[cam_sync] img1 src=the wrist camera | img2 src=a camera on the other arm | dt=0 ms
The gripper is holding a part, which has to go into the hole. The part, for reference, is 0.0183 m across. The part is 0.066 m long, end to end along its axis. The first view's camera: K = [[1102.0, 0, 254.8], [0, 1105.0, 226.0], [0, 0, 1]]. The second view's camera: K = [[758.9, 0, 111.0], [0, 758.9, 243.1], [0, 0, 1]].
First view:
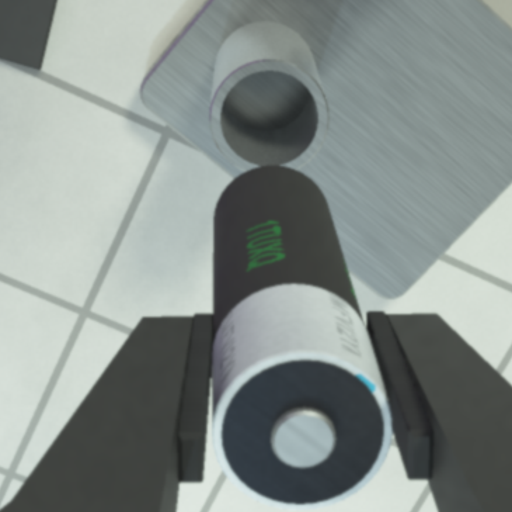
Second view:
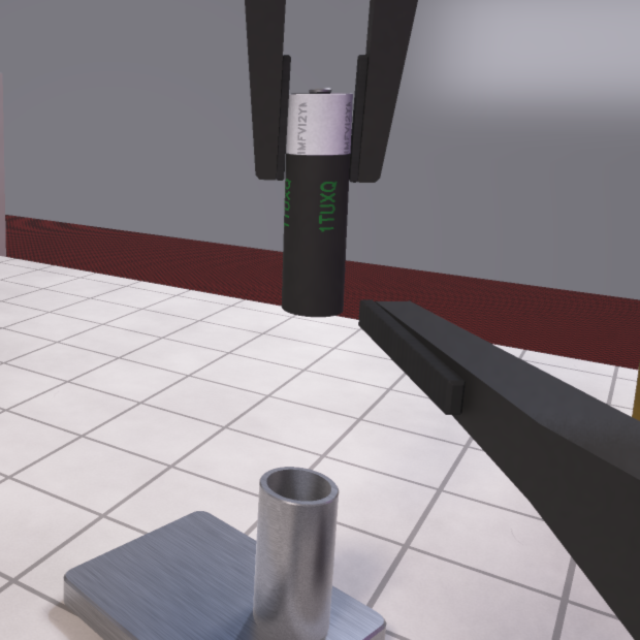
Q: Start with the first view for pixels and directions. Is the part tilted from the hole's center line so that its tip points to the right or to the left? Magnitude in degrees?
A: 1° left
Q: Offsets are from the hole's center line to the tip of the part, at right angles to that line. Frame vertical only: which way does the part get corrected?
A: Toward the top
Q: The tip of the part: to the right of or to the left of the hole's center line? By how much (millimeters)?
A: 1.0 mm left
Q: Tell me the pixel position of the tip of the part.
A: (271, 220)
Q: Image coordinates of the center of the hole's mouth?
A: (269, 119)
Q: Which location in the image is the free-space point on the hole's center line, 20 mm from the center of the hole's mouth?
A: (271, 145)
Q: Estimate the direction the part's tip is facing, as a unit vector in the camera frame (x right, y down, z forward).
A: [-0.03, -0.33, 0.94]
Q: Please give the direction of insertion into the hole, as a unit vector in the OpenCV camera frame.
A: [-0.01, -0.33, 0.94]
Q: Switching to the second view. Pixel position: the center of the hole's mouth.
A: (298, 484)
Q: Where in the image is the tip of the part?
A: (312, 309)
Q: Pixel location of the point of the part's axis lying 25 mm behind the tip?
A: (315, 229)
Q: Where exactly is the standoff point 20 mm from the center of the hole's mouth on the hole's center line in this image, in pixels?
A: (302, 425)
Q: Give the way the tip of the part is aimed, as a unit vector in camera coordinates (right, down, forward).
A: [0.01, 0.98, 0.19]
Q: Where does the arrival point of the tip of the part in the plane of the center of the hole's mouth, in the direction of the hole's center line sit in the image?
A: (301, 481)
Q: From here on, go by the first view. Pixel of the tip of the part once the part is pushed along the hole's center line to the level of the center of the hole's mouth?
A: (264, 128)
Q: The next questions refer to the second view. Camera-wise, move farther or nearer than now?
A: Nearer
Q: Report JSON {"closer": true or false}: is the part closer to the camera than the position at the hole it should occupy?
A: {"closer": false}
